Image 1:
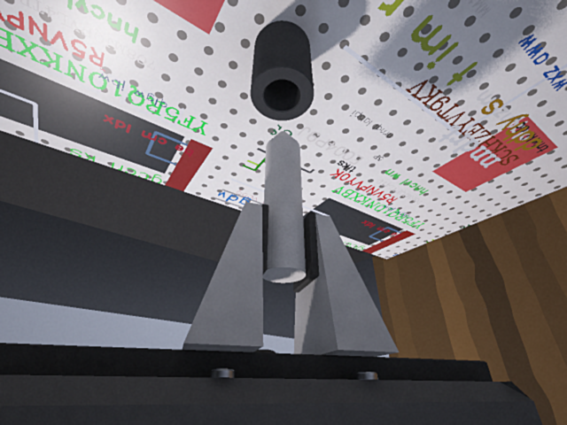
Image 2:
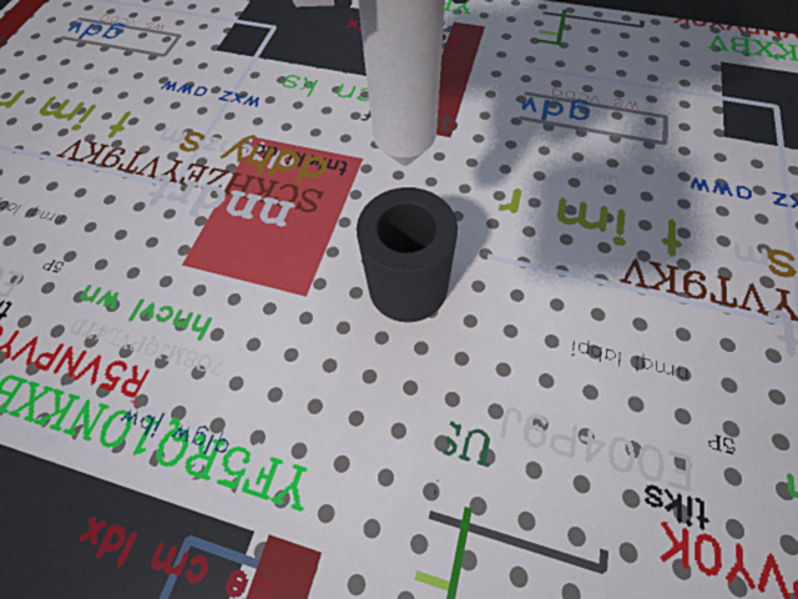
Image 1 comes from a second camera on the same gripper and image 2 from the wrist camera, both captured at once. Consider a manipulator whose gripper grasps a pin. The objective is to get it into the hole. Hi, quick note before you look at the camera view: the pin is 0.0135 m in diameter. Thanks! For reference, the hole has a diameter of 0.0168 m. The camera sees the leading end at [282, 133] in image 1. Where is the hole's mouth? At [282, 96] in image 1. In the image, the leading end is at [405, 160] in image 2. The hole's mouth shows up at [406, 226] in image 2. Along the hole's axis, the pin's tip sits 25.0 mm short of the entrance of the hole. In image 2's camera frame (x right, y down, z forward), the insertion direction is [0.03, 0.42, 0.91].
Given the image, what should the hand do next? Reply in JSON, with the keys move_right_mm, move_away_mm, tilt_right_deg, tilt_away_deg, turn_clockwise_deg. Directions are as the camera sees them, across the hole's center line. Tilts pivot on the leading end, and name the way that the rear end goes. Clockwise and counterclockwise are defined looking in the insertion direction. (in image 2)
{"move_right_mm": 0.0, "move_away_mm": -1.1, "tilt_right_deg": 0, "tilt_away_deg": 0, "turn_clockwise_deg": 0}
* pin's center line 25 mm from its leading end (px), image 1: [283, 182]
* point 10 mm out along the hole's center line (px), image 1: [282, 111]
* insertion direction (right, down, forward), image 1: [0.00, -0.85, 0.53]
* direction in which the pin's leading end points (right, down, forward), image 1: [0.00, -0.85, 0.53]
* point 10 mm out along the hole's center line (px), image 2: [406, 204]
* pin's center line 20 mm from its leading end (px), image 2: [403, 83]
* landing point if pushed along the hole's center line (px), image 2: [406, 223]
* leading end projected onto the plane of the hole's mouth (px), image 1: [282, 94]
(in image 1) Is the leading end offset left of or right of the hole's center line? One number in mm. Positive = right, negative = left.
0.3
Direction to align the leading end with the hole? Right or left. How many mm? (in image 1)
0.3 mm left
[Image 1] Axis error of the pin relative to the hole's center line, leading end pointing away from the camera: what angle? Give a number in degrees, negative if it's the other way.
0
